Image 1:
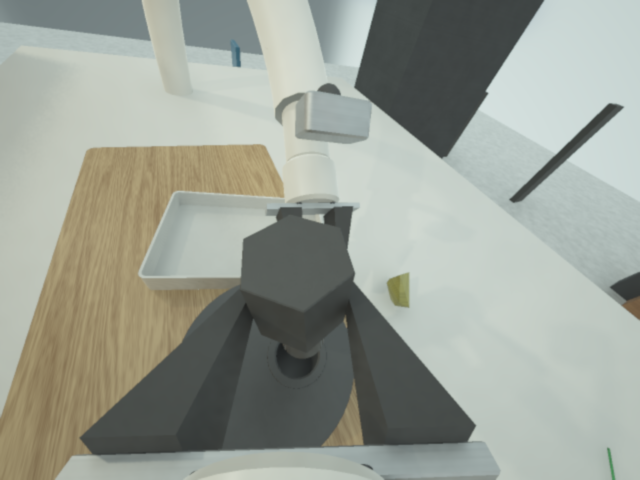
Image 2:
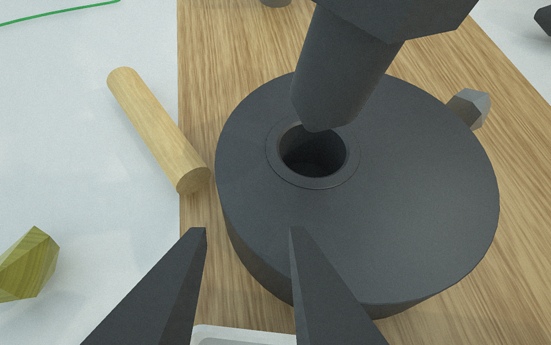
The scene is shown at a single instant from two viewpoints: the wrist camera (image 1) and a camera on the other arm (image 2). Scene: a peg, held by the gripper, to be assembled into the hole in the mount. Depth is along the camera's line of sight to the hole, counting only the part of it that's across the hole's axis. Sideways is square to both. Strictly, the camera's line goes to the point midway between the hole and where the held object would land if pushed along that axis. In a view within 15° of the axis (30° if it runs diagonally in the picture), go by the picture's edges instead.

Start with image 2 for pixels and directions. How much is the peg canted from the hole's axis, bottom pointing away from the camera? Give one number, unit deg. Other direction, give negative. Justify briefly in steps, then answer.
If it were straight, the peg would be seen about 42° from end-on
It's seen about 42° from end-on
Its rear end leans 42 - 42 = 0°
Answer: 0

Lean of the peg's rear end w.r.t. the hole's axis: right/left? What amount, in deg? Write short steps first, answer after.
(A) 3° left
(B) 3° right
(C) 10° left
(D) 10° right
Bottom at [312, 124]
50 mm back along its center line: [355, 32]
If it were straight, that would be at [331, 25]
The difference has a component of 25.1 px right
At about 3.0 px/mm, that's 25.1 / 3.0 = 8.4 mm
Its rear end leans asin(8.4 / 50) = 10° that way, so its bottom points left
Answer: D

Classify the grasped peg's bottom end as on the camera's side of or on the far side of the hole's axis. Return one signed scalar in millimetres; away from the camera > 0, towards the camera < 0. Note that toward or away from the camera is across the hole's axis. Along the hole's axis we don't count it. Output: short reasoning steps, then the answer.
Image 2: bottom at [312, 124], hole at [313, 147]
Image 1: bottom at [303, 343], hole at [297, 353]
Let g be the gap along the axis, d the offset away from image 2's camera, and s the offset to the right in image 2
s ≈ -2.6 mm
In image 2 it looks 10.2 mm out along the axis: 0.62 g + 0.78 d + 0.01 s = 10.2
In image 1 it looks 8.0 mm out along the axis: 0.27 g - 0.9 d - 0.35 s = 8.0
Solving: g = 19.2 mm, d = -2.1 mm
Answer: -2.1
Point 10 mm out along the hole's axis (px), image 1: [299, 349]
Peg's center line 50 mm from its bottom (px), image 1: [301, 317]
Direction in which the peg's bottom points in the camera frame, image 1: [-0.02, 0.67, 0.74]
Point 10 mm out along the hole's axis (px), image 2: [315, 134]
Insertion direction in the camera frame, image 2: [-0.03, 0.56, 0.83]
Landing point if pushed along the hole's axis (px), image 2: [307, 149]
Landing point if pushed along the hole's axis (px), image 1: [300, 350]

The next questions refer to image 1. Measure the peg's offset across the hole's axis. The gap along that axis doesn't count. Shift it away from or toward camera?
Toward
